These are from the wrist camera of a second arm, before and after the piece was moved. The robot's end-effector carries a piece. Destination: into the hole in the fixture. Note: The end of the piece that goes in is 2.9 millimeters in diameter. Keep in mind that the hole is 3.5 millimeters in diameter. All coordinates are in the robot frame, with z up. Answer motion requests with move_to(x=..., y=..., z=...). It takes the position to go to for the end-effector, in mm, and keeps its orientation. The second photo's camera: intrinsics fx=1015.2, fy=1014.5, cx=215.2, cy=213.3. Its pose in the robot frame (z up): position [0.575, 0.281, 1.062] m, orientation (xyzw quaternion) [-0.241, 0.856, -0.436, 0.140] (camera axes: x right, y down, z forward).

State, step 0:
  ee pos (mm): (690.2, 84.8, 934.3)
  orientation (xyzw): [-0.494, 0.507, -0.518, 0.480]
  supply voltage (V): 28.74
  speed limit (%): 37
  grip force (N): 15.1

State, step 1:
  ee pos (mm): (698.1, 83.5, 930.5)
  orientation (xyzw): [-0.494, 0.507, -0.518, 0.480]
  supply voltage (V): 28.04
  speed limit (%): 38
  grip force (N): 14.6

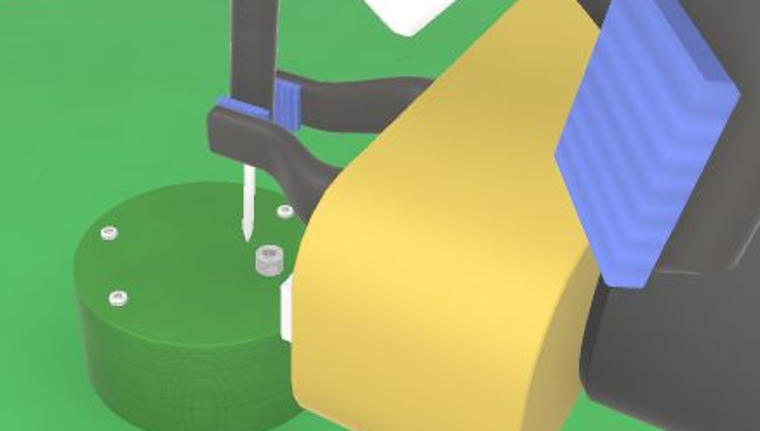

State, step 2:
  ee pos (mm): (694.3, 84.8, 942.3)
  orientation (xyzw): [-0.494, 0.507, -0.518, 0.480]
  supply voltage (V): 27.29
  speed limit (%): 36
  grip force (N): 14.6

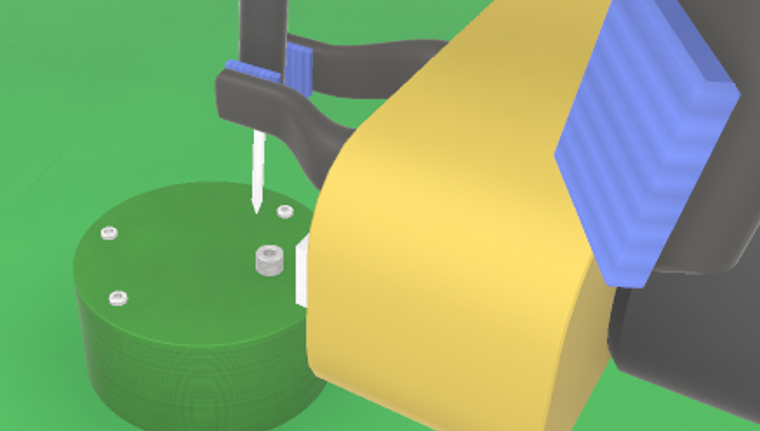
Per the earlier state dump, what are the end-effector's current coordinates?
(694.3, 84.8, 942.3)
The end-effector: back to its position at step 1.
move_to(x=698.1, y=83.5, z=930.5)
